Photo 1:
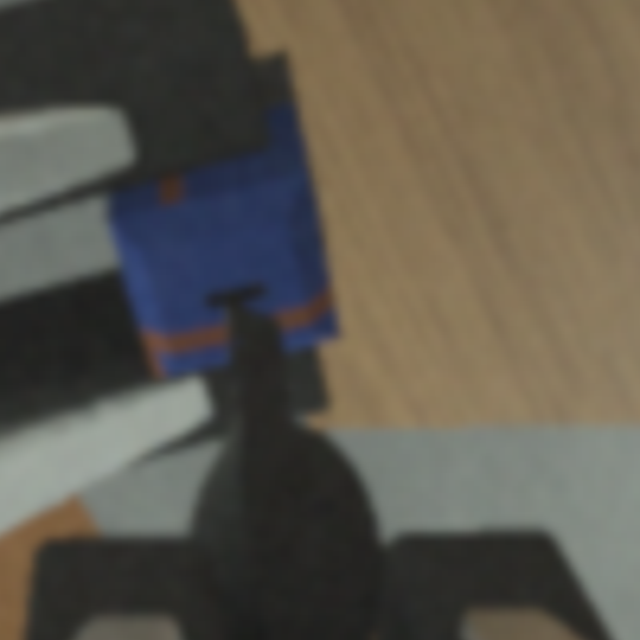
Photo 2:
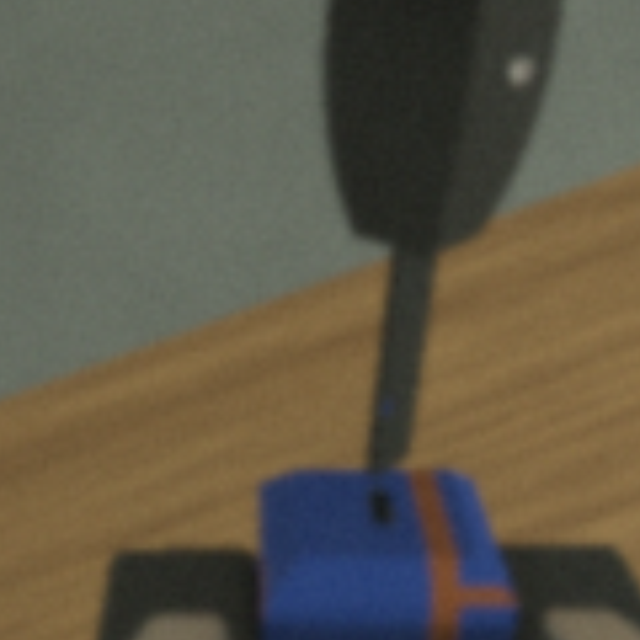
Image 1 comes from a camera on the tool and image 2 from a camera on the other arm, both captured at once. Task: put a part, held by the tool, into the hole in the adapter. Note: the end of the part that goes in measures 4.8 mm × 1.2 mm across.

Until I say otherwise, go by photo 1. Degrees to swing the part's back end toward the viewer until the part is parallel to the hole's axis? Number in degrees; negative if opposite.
3.5

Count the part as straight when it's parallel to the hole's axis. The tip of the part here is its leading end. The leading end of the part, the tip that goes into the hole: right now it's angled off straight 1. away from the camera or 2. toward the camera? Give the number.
2

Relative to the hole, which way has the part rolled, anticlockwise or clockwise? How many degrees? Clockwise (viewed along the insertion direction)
Clockwise, 37.4°

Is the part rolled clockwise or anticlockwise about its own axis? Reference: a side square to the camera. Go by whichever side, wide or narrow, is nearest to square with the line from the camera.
Clockwise
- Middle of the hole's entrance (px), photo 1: [236, 295]
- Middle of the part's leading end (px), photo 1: [252, 315]
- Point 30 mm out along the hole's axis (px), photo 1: [256, 548]
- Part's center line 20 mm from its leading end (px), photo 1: [273, 490]
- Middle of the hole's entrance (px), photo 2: [381, 506]
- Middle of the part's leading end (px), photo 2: [387, 463]
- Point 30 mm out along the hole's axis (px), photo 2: [411, 19]
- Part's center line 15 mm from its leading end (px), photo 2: [416, 239]
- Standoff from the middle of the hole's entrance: 3 mm
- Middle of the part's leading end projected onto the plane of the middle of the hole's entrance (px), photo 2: [385, 498]
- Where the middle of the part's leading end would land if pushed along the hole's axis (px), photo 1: [250, 296]

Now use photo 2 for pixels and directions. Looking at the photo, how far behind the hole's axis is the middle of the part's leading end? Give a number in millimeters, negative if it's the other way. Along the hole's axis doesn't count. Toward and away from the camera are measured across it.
1
